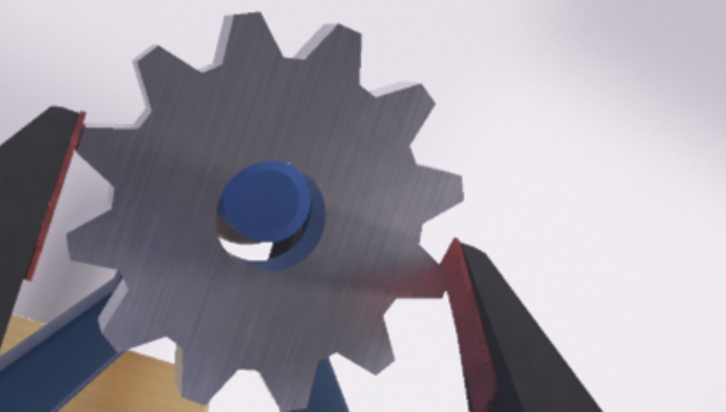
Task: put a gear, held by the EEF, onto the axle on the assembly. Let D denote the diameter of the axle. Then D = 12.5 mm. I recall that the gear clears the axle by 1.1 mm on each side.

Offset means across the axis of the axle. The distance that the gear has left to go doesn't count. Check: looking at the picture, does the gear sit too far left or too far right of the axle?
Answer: Too far left

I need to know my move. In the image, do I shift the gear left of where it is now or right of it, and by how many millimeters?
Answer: Right of it, 2 mm

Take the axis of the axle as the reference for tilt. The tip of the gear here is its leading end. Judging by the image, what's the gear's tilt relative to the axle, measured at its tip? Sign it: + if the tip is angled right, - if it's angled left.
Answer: -3°

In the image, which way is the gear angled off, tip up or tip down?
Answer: Tip up

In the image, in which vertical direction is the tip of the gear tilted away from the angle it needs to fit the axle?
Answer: Up

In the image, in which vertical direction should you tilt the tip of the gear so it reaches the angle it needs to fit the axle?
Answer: Down

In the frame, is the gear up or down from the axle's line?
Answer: It's down from the line in the frame.
